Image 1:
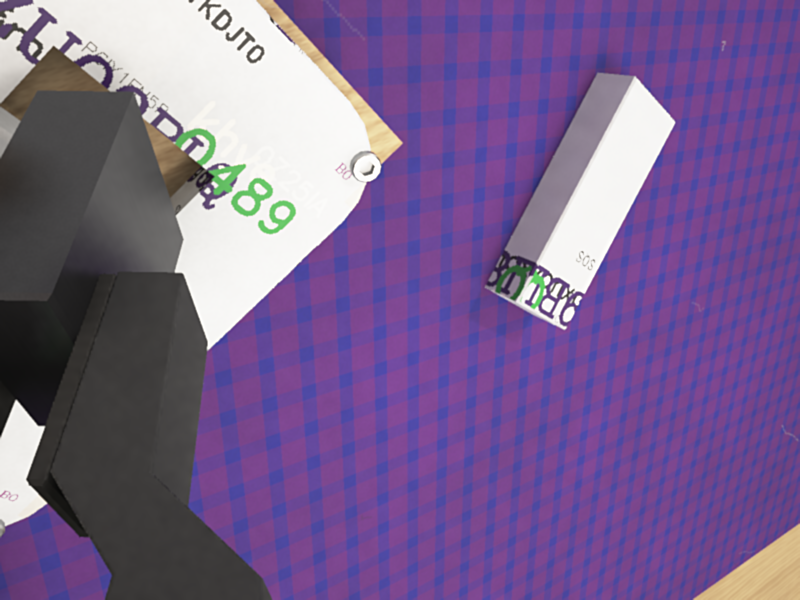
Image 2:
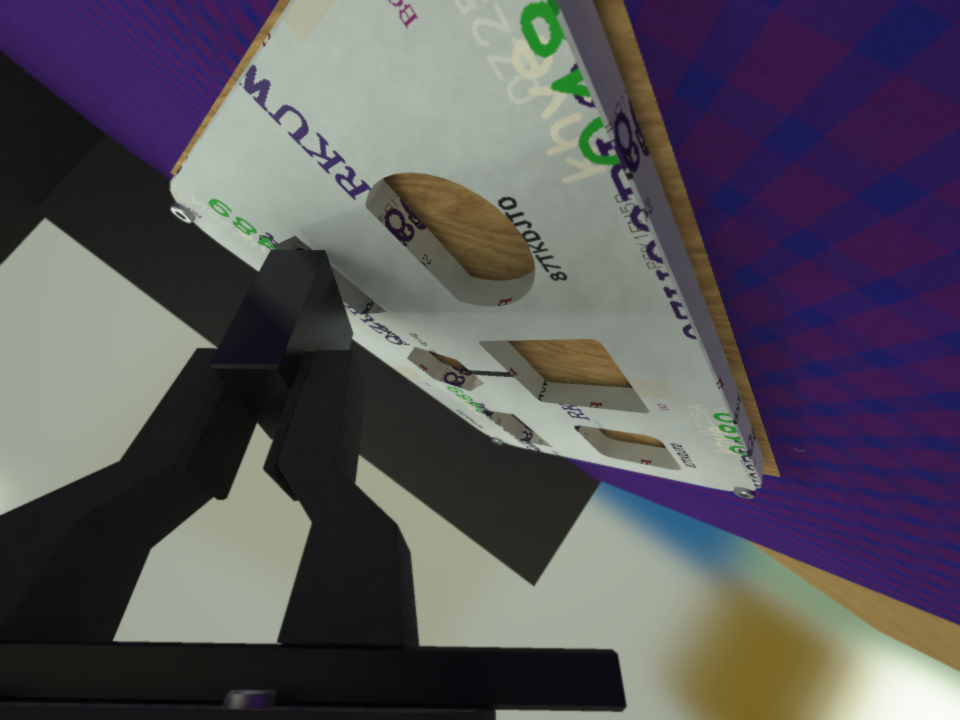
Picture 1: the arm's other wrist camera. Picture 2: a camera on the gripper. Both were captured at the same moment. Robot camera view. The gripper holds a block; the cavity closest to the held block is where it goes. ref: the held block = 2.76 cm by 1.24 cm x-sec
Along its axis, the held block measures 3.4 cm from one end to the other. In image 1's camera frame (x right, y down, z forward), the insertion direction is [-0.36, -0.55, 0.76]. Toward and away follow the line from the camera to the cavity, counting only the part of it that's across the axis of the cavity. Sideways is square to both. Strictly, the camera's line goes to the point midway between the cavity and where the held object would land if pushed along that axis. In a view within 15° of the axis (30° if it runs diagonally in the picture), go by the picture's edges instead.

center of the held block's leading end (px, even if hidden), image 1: [119, 170]
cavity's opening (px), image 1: [110, 149]
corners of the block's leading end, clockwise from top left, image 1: [44, 91], [132, 92], [180, 234], [109, 233]
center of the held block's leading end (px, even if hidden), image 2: [317, 294]
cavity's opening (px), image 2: [332, 280]
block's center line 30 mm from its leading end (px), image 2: [280, 391]
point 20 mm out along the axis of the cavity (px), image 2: [291, 344]
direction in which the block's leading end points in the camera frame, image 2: [0.01, -0.78, 0.62]
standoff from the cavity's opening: 5.6 mm
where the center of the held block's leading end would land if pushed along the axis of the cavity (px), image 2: [328, 277]
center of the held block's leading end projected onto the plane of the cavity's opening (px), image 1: [117, 154]
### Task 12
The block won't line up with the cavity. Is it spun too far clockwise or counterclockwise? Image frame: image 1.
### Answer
It's spun 36° too far clockwise.
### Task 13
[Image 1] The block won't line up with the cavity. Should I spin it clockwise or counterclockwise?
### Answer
Spin it 36° counterclockwise.
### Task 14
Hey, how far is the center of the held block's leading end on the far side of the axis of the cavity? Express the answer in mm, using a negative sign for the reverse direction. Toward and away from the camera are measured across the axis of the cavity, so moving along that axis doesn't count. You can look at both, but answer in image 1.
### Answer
0.9
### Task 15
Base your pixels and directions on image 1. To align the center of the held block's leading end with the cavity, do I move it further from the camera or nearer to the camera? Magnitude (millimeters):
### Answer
nearer, 0.9 mm
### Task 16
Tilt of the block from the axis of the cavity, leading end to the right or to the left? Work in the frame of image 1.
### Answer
right
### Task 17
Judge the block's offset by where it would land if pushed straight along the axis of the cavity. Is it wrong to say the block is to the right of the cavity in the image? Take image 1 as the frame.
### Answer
No
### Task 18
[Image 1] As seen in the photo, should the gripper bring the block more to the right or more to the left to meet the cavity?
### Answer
It should bring it more to the left.
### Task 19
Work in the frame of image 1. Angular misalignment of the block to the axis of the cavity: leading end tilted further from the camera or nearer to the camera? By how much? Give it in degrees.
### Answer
nearer, 19 degrees
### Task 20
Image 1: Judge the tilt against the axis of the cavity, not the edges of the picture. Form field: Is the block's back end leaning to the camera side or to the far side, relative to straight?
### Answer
The back end leans 19° to the far side.
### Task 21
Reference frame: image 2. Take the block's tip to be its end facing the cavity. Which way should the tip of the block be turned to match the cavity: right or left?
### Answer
Right
